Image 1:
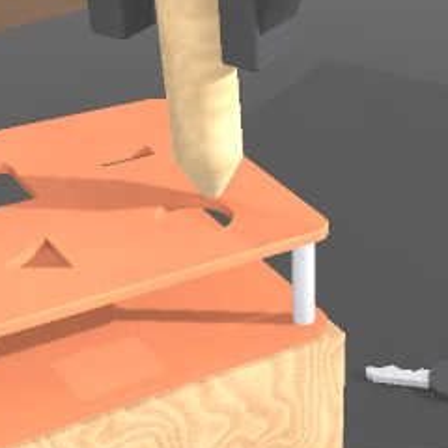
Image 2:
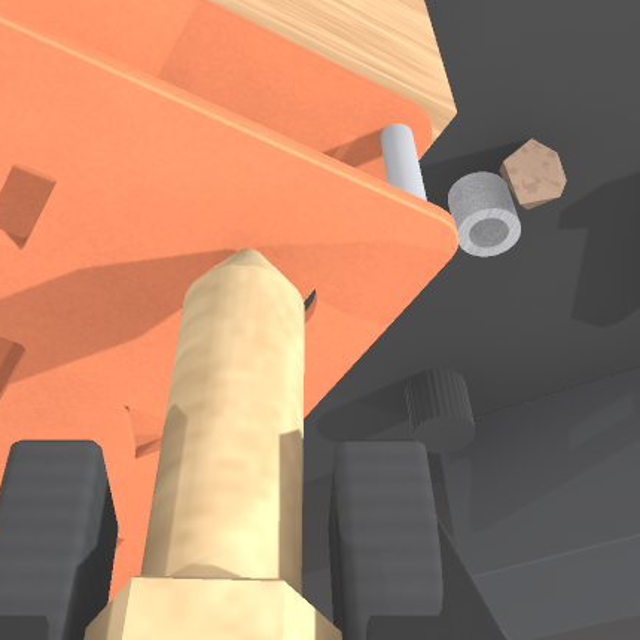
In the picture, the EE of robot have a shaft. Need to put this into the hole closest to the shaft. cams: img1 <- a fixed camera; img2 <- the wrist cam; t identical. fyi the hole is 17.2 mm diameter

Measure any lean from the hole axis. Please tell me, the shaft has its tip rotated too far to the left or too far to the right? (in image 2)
Too far to the right.

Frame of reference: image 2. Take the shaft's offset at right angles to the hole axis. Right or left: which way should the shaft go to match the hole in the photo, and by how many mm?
Right, 1.2 mm

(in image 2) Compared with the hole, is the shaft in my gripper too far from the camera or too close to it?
It's too close to the camera.
